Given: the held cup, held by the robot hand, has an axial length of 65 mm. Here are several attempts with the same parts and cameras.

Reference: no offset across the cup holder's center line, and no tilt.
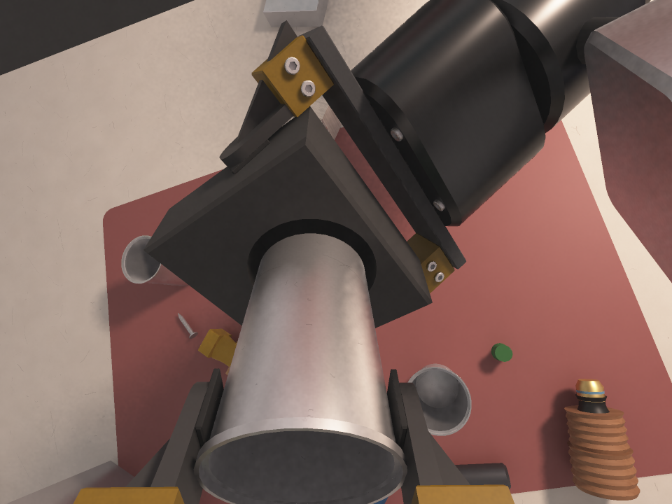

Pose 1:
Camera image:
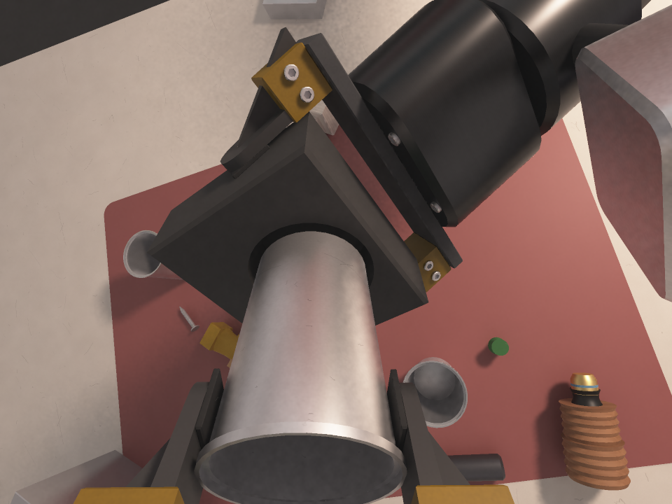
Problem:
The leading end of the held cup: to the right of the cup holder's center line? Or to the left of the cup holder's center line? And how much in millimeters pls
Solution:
0 mm
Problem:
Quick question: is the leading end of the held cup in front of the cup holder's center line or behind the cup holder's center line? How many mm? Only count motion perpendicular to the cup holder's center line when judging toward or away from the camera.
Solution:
4 mm in front
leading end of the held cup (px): (312, 273)
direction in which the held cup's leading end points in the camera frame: [-0.01, -0.64, 0.76]
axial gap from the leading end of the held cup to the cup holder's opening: 4 mm

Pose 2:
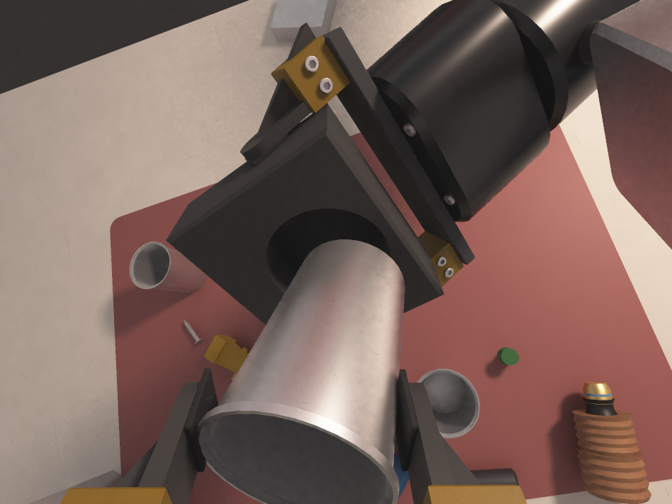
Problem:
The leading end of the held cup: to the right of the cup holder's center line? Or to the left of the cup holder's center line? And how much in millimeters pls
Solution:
8 mm right
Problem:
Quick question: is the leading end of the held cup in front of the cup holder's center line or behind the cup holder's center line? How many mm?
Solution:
3 mm behind
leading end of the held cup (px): (351, 283)
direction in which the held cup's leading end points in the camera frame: [0.23, -0.57, 0.79]
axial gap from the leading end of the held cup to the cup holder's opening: 9 mm

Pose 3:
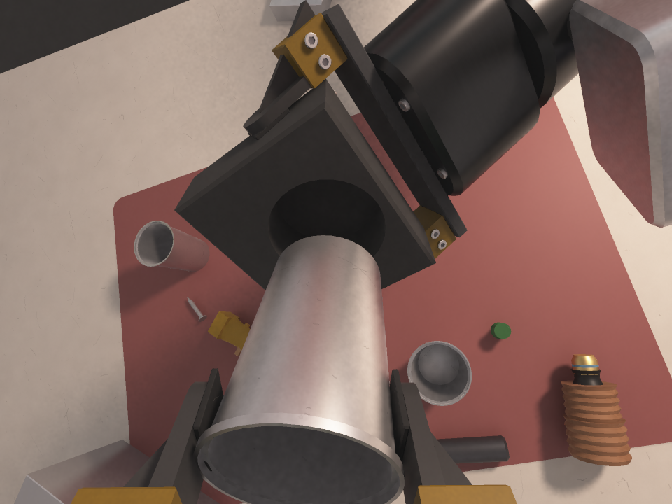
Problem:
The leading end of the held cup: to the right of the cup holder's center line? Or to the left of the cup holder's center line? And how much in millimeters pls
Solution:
0 mm
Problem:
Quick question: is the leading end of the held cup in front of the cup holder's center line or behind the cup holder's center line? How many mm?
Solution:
5 mm behind
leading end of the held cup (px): (327, 278)
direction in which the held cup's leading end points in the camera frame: [0.08, -0.61, 0.79]
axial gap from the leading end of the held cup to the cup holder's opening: 22 mm

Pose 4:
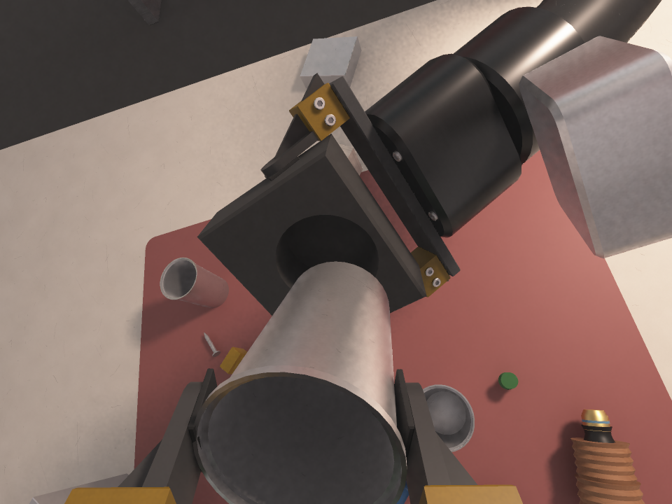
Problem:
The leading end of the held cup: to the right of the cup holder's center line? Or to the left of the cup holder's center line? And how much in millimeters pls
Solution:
7 mm right
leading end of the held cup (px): (338, 308)
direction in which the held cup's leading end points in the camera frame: [0.14, -0.35, 0.92]
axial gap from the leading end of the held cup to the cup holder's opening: 31 mm

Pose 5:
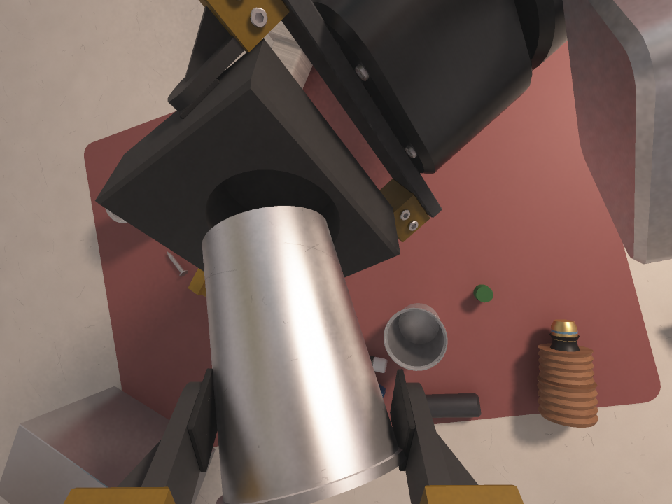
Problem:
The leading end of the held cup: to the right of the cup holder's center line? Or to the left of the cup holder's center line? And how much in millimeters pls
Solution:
1 mm left
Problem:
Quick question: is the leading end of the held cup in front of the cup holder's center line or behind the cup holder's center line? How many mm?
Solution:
8 mm in front
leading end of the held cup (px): (267, 238)
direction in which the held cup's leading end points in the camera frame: [-0.25, -0.90, 0.36]
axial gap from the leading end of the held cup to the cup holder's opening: 15 mm

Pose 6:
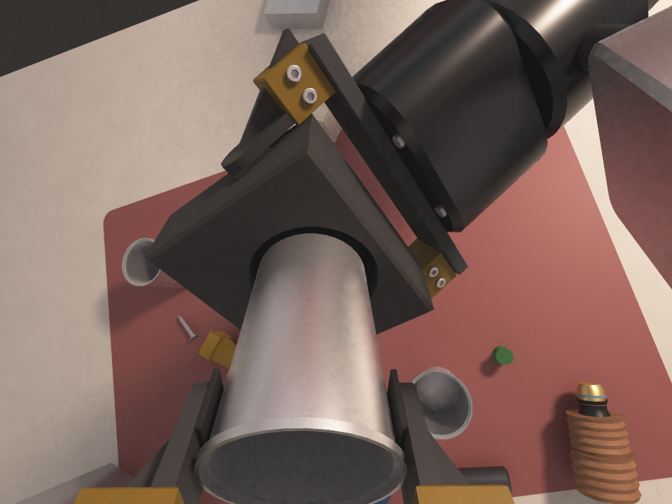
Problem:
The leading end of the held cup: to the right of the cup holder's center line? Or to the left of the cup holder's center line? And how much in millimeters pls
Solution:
1 mm left
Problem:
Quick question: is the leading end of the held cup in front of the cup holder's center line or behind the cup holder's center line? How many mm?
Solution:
2 mm in front
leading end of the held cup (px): (312, 276)
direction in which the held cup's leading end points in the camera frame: [-0.02, -0.62, 0.78]
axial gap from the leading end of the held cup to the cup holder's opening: 0 mm

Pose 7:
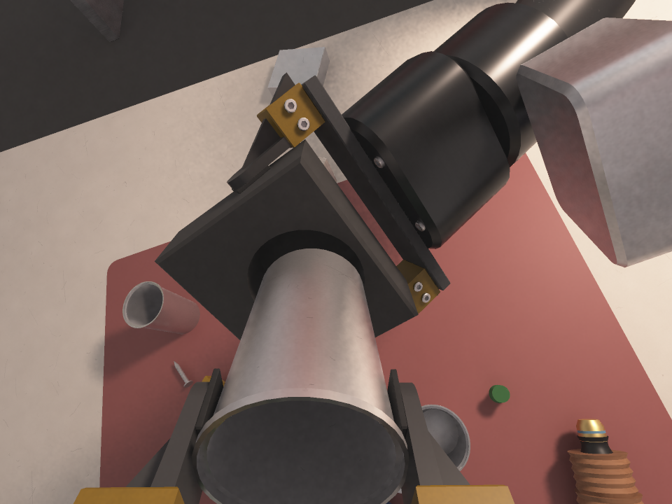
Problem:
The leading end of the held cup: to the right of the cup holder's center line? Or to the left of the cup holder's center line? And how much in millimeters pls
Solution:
3 mm right
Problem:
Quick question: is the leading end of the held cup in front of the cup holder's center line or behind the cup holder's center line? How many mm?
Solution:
3 mm in front
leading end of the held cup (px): (312, 293)
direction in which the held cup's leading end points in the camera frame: [-0.02, -0.48, 0.88]
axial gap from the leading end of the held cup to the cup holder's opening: 11 mm
